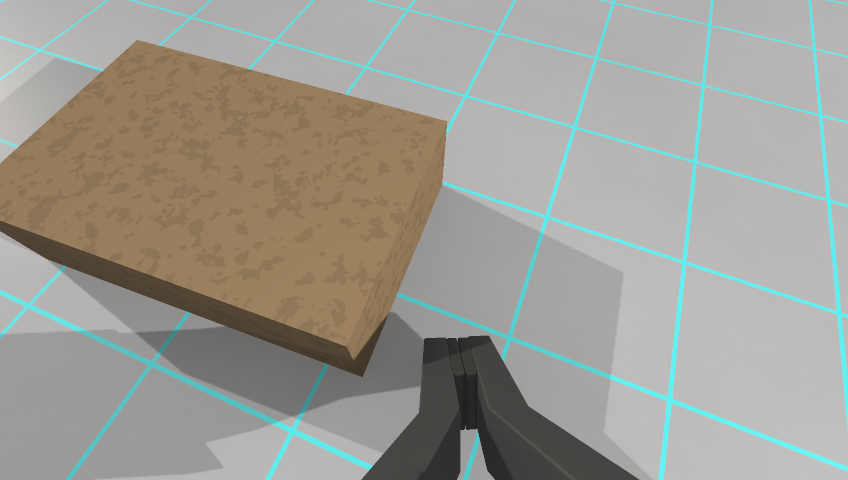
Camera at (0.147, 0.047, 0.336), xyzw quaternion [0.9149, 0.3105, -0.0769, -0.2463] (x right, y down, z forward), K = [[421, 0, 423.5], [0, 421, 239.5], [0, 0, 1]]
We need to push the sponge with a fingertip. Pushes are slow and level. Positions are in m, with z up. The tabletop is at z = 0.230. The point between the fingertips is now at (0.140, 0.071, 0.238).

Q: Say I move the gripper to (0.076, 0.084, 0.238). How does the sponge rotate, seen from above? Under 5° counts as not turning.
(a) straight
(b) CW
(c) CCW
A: c

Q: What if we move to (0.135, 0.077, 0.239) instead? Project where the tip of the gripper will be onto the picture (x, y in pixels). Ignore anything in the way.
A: (455, 328)

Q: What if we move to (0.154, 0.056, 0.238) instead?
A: (472, 467)

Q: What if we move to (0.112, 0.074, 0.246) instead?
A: (372, 272)
